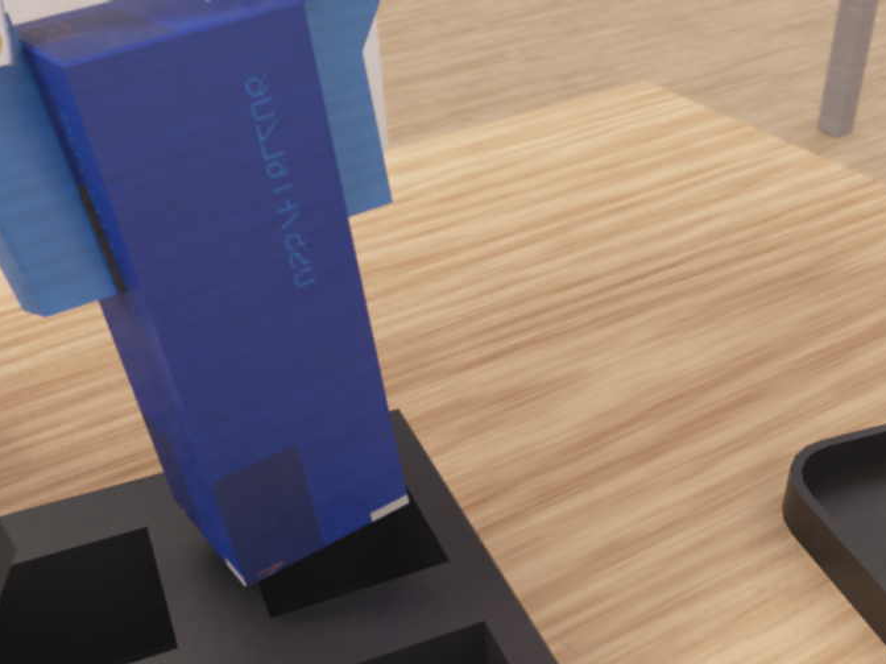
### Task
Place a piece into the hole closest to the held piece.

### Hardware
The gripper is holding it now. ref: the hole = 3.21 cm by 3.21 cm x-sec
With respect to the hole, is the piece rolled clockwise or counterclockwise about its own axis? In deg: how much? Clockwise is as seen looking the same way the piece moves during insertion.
Counterclockwise, 13 degrees
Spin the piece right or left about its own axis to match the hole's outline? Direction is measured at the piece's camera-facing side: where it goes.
Left
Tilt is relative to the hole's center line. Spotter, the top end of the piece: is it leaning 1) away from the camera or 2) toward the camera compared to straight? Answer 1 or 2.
1
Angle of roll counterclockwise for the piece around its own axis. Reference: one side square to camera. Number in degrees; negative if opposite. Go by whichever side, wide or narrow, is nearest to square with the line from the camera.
17
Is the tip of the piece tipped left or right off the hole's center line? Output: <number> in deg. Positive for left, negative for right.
-4
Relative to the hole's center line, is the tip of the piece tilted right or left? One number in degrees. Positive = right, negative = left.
4
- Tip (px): (289, 503)
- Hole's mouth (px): (335, 531)
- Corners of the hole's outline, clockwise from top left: (229, 503), (390, 457), (450, 561), (270, 618)
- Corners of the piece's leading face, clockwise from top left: (178, 503), (323, 435), (405, 504), (248, 586)
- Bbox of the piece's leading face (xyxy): [178, 435, 405, 586]
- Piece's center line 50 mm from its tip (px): (210, 238)
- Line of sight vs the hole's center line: 48 degrees
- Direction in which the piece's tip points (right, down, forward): [0.12, 0.80, 0.59]
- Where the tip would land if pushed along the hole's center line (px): (296, 537)
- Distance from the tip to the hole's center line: 7.1 mm
